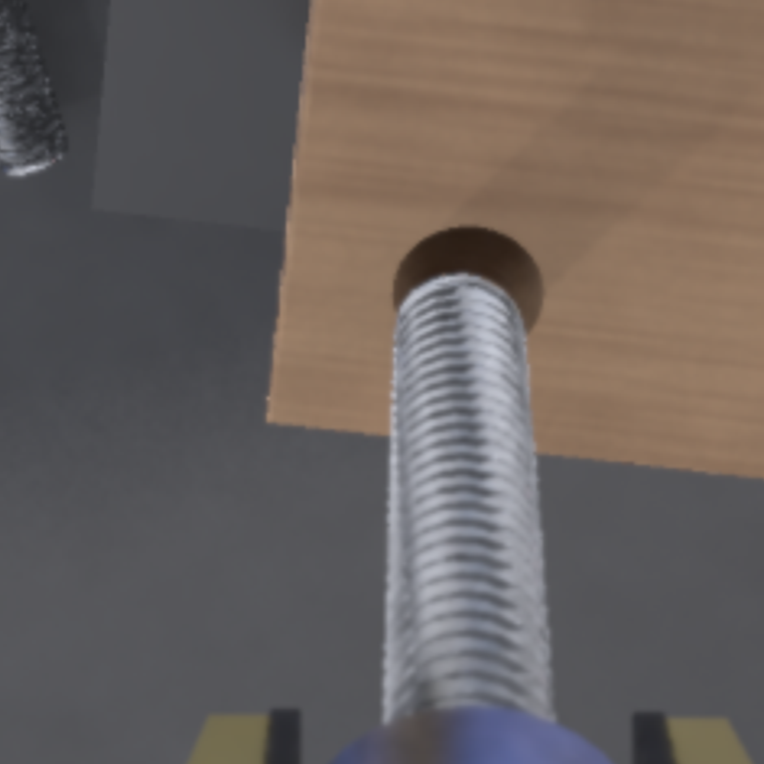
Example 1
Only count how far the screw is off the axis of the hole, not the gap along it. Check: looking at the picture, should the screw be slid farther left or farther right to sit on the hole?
Farther right
